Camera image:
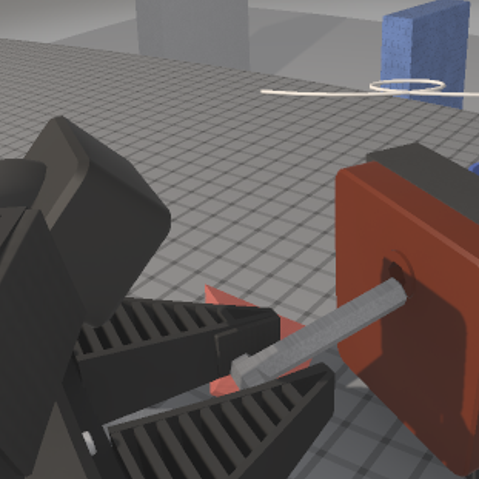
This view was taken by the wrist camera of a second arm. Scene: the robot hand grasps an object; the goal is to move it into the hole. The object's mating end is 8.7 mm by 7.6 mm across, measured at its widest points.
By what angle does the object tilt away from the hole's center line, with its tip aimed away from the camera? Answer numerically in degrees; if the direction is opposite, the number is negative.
-11
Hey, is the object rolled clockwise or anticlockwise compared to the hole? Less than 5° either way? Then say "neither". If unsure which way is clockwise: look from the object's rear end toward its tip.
neither
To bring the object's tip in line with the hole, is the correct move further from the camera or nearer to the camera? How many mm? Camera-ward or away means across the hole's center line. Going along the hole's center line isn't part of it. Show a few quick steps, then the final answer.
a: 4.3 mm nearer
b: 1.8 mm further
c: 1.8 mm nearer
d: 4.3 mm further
Tip at [399, 289], hole at [397, 275]
Gap along the axis ≈ 3.2 mm
Pushed straight in, it lands at [408, 286]
Its miss has a component of 7.3 px nearer to the camera
Scale that way ≈ 1.71 px/mm
Offset = 7.3 / 1.71 = 4.3 mm
So: d
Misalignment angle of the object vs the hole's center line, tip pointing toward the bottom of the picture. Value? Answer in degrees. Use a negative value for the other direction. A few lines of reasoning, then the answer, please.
Tip at [399, 289]
50 mm back along its center line: [247, 376]
If it were straight, that would be at [240, 347]
The difference has a component of 30.8 px toward the bottom of the picture
At about 3.8 px/mm, that's 30.8 / 3.8 = 8.1 mm
Its rear end leans asin(8.1 / 50) = 9° that way, so its tip points toward the top of the picture
So: -9
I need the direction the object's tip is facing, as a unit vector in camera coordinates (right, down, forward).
[0.82, -0.44, 0.37]
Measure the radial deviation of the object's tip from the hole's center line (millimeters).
6.1
